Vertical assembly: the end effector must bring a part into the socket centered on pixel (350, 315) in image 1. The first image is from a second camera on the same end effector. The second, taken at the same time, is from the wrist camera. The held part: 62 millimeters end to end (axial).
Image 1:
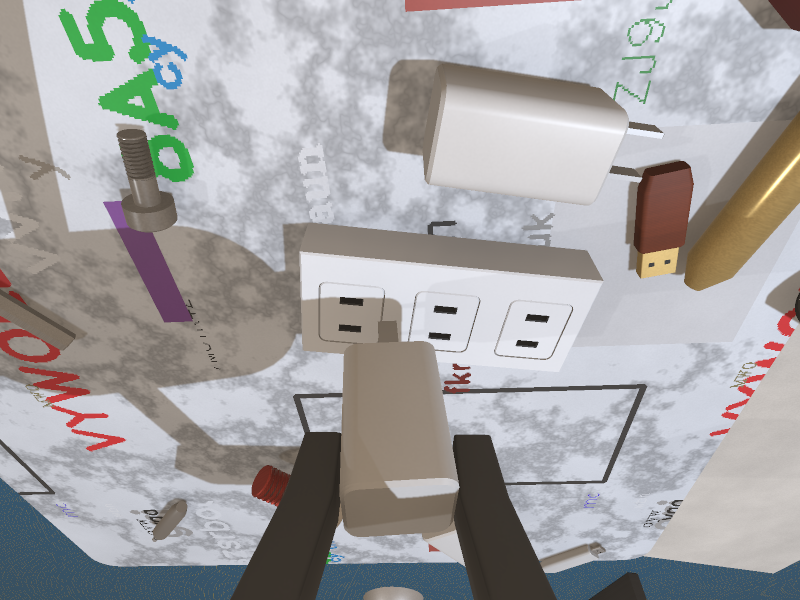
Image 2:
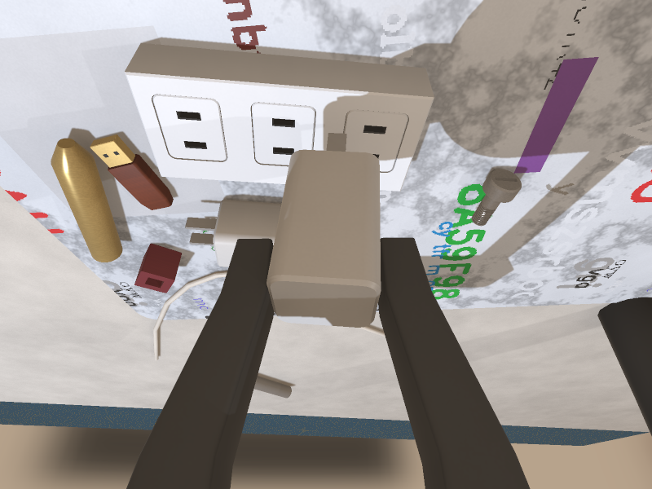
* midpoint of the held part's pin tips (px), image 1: (387, 335)
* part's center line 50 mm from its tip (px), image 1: (396, 467)
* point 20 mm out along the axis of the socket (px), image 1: (344, 356)
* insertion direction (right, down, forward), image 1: [0.01, -0.63, 0.77]
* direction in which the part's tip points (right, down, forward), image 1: [-0.07, -0.63, 0.77]
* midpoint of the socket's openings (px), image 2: (371, 143)
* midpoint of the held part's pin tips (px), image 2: (337, 148)
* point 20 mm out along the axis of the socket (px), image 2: (375, 182)
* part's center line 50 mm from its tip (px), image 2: (326, 267)
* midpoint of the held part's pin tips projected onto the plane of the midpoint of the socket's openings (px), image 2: (336, 137)
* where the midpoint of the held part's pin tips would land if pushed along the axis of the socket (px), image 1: (387, 322)
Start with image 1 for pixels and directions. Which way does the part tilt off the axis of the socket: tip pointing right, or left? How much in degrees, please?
left, 5°
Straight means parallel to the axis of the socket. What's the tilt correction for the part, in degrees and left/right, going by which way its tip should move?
5° right
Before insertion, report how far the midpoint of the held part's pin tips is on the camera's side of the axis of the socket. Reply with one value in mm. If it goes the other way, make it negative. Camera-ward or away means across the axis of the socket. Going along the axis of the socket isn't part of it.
-2.0
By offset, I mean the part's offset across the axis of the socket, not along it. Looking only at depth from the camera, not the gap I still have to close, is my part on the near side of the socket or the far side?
It's on the far side.
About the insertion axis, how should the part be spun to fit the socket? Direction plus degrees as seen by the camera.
CW 6°
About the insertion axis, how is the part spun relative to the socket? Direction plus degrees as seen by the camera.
CCW 6°
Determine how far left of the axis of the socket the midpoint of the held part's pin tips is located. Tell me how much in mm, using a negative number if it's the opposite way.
-13.3
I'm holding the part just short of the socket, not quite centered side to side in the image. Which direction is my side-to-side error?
Rightward.
